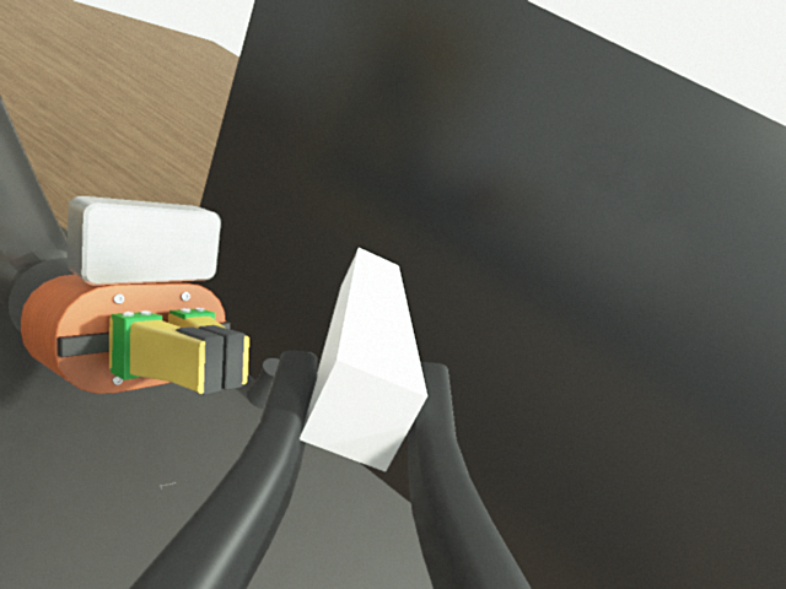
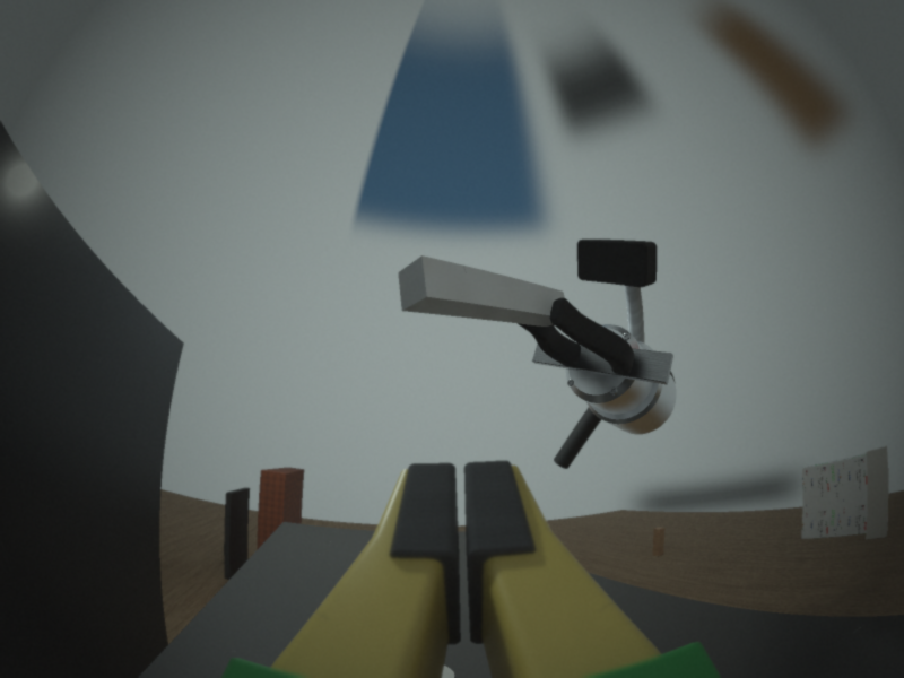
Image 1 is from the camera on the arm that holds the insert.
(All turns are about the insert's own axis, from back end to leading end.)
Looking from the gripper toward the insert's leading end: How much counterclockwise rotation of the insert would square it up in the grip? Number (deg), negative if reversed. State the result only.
19
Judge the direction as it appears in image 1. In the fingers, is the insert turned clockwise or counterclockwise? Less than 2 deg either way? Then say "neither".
clockwise
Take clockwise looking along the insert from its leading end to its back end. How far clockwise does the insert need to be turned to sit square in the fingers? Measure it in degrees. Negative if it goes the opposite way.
19
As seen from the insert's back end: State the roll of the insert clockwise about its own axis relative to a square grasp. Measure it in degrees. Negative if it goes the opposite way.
19
